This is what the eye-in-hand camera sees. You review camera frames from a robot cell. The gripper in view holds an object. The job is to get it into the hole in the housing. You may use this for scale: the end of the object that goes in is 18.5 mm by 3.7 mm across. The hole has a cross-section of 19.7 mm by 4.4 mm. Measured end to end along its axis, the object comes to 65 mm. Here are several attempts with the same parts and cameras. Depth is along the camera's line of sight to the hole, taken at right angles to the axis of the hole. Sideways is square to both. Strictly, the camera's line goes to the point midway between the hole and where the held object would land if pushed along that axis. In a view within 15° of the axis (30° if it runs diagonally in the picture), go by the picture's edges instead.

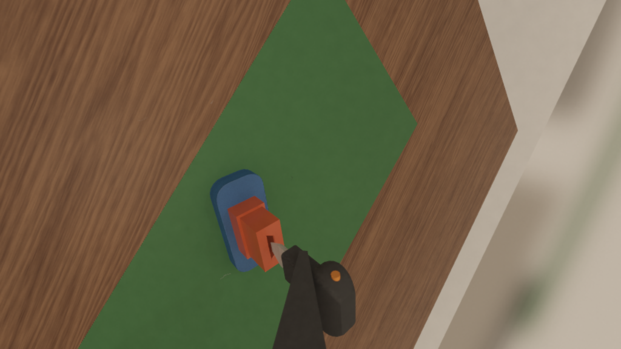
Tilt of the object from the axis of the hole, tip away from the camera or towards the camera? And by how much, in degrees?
Towards, 1°
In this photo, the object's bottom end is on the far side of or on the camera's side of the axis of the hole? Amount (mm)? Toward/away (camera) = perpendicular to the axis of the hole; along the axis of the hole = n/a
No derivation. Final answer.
0.0 mm

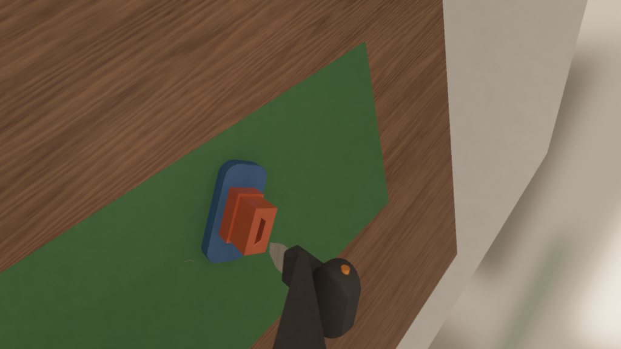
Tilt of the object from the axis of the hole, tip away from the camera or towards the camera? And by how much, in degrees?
Towards, 2°

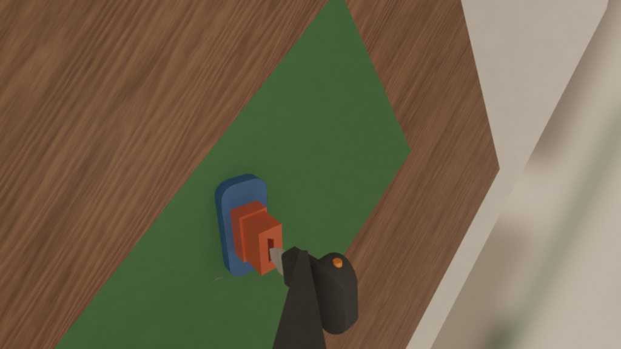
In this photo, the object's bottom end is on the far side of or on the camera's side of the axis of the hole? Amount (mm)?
Camera's side, 1.2 mm

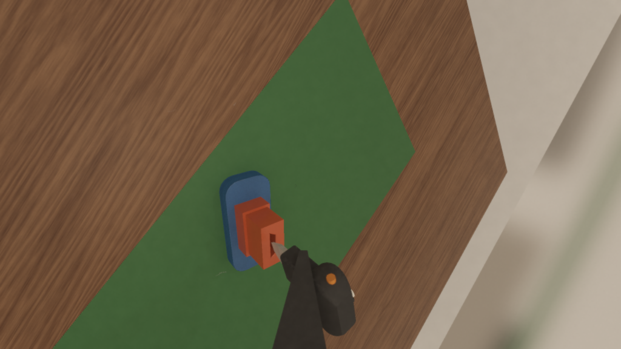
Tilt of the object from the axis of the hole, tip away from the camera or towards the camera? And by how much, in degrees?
0°
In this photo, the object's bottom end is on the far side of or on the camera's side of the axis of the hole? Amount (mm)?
Camera's side, 5.6 mm

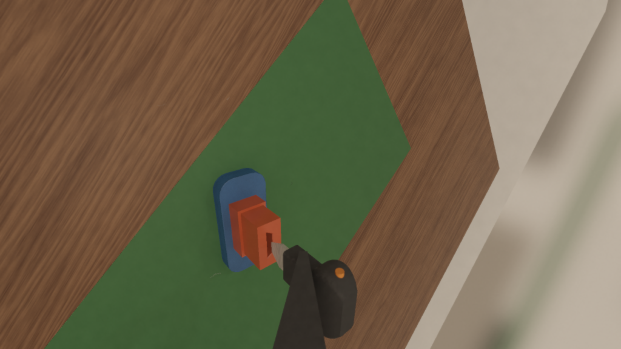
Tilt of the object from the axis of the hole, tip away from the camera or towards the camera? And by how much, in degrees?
0°
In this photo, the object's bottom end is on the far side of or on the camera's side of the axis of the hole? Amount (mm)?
0.0 mm

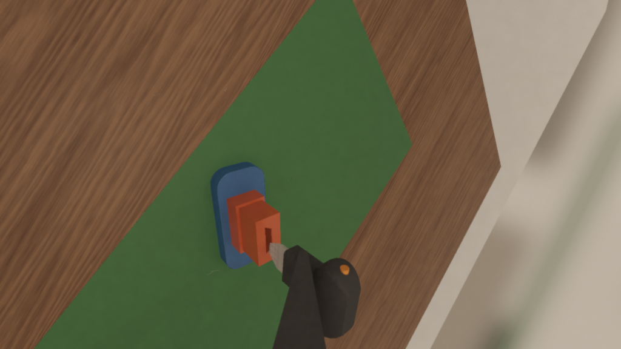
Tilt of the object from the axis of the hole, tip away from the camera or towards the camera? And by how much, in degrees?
Towards, 2°
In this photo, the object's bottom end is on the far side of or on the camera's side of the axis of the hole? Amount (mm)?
Far side, 5.2 mm

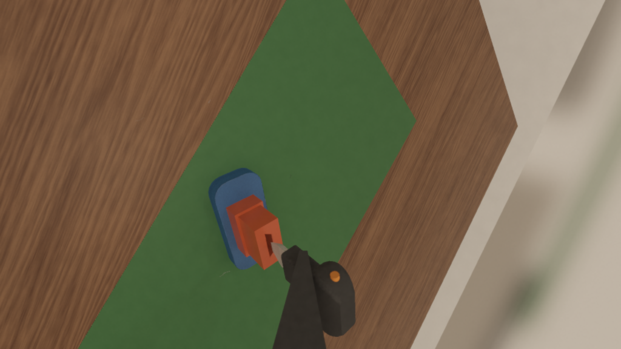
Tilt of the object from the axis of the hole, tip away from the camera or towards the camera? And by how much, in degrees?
0°
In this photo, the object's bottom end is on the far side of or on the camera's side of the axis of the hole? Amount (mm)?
Far side, 0.2 mm
